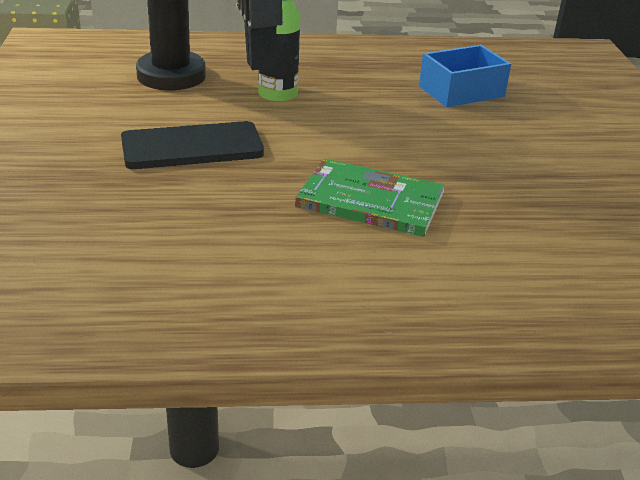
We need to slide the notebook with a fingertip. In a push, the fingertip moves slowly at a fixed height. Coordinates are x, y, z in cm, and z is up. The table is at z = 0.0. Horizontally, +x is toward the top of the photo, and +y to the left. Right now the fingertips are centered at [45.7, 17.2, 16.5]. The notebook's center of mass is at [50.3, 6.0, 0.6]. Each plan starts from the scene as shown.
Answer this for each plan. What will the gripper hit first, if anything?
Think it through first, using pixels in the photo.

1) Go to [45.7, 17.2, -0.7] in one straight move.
Path of the gripper's tip: [261, 64] to [260, 226]
Height above the table: 16.5 cm to -0.7 cm
After 16.5 cm, a finger hits the table at [250, 222].
Answer: The table

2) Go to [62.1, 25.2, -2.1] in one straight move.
Path of the gripper's tip: [261, 64] to [200, 154]
Height above the table: 16.5 cm to -2.1 cm
After 21.8 cm, a finger hits the phone at [198, 144].
Answer: The phone
